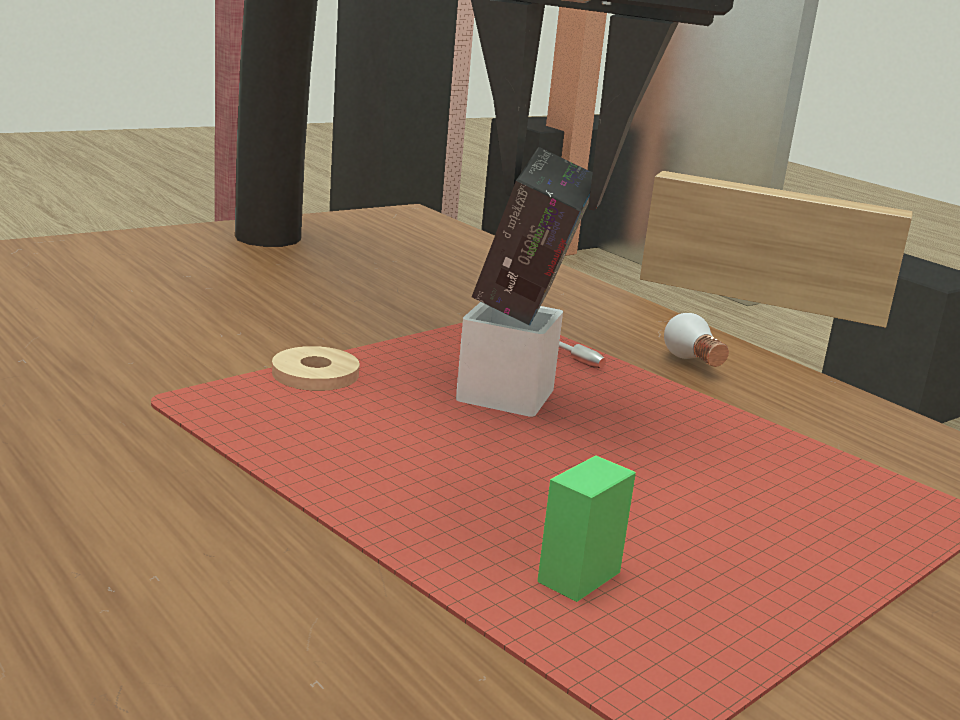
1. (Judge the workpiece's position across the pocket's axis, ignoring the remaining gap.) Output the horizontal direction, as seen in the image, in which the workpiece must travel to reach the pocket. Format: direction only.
right
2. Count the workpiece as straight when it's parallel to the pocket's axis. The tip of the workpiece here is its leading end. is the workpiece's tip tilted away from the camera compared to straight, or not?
yes
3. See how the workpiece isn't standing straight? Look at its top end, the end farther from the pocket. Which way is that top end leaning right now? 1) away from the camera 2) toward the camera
2
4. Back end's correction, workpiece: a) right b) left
b
